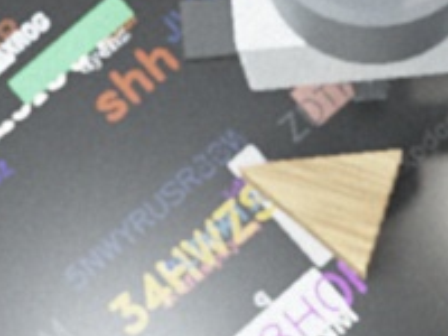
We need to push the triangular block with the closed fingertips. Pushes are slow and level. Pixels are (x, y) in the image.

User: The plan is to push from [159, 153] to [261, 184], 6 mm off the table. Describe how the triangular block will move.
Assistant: It slides along with almost no turn.
